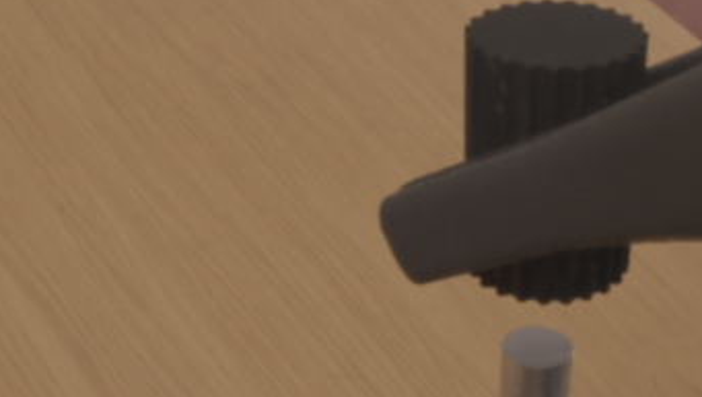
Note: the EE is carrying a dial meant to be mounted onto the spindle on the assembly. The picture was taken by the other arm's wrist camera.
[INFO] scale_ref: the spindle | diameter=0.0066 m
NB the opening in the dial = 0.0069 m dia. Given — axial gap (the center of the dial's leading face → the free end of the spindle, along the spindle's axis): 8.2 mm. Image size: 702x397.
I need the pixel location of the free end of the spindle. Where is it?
(537, 346)
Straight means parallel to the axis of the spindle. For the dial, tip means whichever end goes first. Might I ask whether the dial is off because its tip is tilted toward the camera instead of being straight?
No
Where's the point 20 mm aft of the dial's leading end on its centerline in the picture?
(555, 50)
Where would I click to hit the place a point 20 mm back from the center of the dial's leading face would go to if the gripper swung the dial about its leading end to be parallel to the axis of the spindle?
(559, 48)
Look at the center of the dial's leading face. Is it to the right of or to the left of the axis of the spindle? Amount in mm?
right, 0.3 mm
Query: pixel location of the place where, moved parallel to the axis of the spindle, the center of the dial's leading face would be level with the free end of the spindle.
(541, 333)
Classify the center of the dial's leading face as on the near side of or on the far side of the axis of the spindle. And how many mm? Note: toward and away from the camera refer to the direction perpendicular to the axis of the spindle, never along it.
far side, 2.1 mm
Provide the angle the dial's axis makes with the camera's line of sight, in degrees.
57 degrees
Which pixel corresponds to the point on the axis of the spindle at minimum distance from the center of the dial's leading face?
(541, 270)
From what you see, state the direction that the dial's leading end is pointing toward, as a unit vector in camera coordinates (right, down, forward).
[-0.01, 0.86, 0.51]
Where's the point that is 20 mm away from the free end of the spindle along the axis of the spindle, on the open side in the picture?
(548, 150)
